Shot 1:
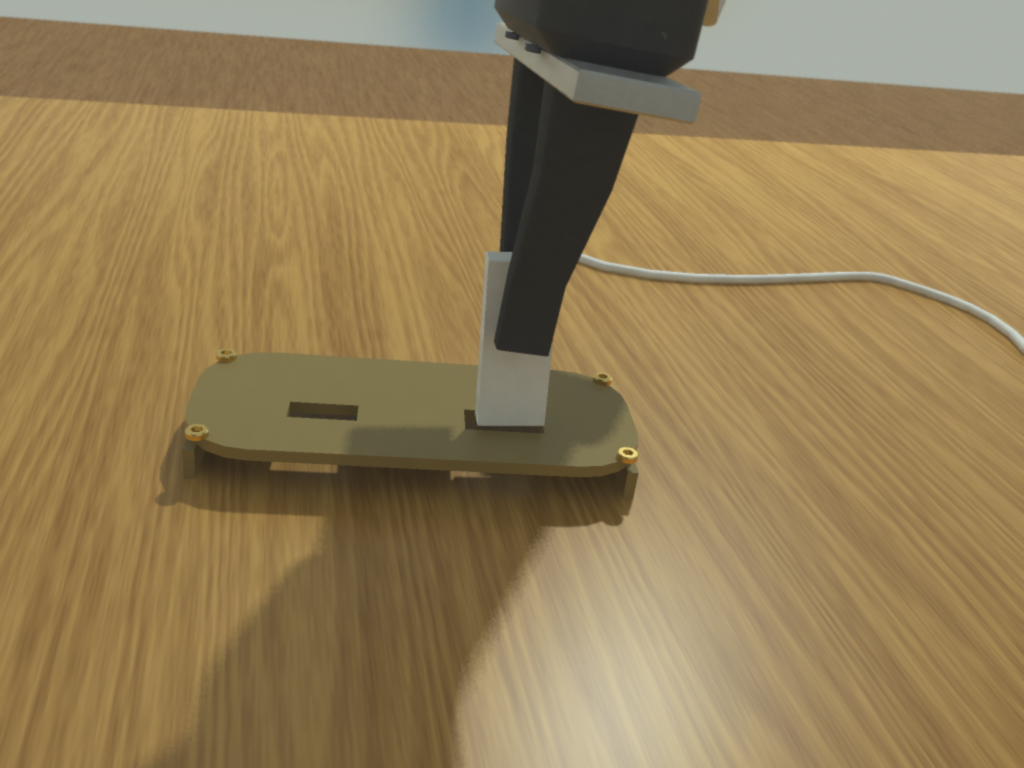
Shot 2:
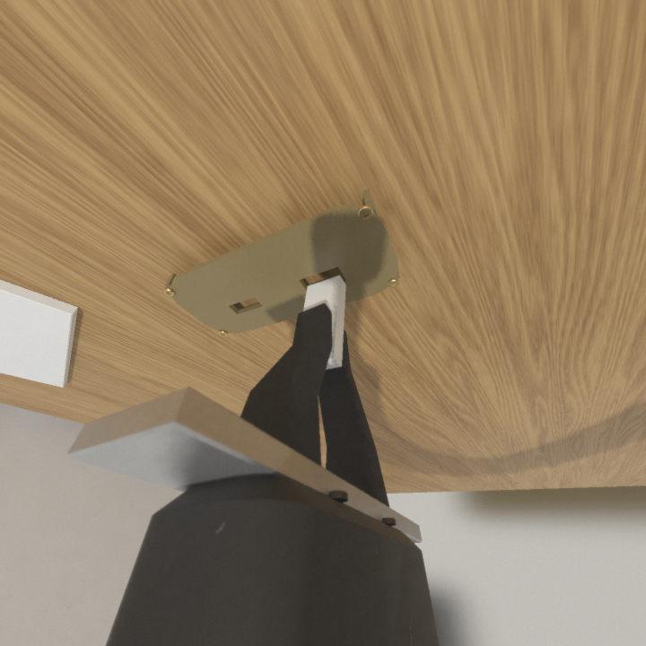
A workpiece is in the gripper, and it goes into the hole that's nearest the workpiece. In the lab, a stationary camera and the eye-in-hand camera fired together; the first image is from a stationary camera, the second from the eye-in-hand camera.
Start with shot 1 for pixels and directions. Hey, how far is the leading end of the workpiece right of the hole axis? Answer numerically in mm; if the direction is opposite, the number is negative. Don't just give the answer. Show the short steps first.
Leading end at (509, 420), hole at (503, 421)
Gap along the axis ≈ 1.8 mm
Pushed straight in, it lands at (508, 425)
Its miss has a component of 5.5 px right
Scale that way ≈ 3.55 px/mm
Offset = 5.5 / 3.55 = 1.5 mm
Answer: 1.5
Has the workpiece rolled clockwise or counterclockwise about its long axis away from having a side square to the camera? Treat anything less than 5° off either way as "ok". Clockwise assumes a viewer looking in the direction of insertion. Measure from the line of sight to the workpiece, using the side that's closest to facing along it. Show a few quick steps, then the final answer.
Across its leading end, its midline runs from (476, 419) to (542, 420)
Square to the camera, that would run from (476, 417) to (542, 422)
So it's rolled about 9° counterclockwise
Answer: counterclockwise
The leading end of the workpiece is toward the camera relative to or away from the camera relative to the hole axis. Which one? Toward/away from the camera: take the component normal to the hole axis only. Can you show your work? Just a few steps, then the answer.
Shot 1: leading end at (509, 420), hole at (503, 421)
Shot 2: leading end at (326, 285), hole at (322, 280)
Let g be the gap along the axis, d the offset away from shot 1's camera, and s the offset to the right in shot 1
s ≈ 1.5 mm
In shot 1 it looks 0.6 mm out along the axis: 0.86 g + 0.51 d = 0.6
In shot 2 it looks 2.2 mm out along the axis: 0.7 g - 0.67 d - 0.25 s = 2.2
Solving: g = 1.8 mm, d = -1.9 mm
Answer: toward
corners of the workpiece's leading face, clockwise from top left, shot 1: (475, 413), (540, 414), (544, 426), (477, 426)
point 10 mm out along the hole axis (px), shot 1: (507, 390)
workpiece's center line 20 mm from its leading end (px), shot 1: (514, 355)
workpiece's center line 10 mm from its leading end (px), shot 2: (325, 299)
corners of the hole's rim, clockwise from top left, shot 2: (298, 280), (338, 266), (346, 281), (308, 293)
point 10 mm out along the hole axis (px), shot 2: (322, 294)
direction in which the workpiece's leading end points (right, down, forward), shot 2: [0.09, -0.78, 0.62]
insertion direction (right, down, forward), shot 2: [0.04, -0.80, 0.60]
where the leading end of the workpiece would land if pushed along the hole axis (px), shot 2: (326, 282)
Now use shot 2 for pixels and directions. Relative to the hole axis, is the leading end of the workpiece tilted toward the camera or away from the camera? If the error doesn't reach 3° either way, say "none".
none
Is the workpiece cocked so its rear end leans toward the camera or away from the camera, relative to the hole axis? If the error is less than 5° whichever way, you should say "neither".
neither
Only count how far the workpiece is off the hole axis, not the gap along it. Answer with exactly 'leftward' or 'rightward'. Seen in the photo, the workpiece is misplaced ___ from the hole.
rightward
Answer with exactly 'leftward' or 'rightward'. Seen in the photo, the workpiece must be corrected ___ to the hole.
leftward
